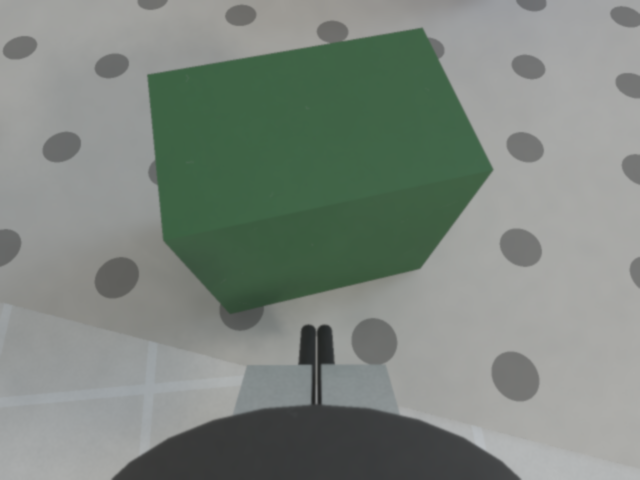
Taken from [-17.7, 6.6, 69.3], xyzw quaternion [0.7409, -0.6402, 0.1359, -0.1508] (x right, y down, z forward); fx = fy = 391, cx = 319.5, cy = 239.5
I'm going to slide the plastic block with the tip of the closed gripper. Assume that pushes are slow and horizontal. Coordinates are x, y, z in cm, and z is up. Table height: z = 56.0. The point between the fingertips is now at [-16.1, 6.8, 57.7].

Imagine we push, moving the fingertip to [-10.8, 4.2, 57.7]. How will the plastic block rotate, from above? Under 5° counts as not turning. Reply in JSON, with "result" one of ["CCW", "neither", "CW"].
{"result": "CCW"}

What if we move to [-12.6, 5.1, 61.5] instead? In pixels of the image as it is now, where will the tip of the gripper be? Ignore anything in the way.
[412, 182]

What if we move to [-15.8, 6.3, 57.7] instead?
[334, 340]
